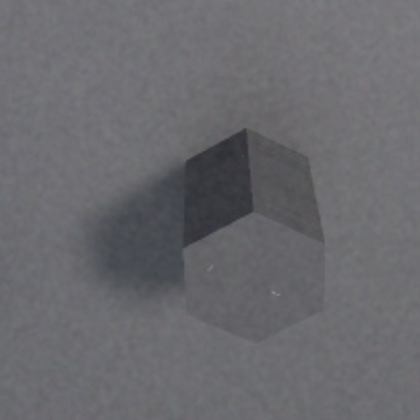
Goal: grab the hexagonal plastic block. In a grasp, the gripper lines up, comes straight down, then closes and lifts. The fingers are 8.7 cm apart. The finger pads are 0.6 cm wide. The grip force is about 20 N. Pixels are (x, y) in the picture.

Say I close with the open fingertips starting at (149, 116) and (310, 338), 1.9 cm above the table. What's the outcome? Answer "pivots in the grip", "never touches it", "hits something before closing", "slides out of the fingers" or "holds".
holds
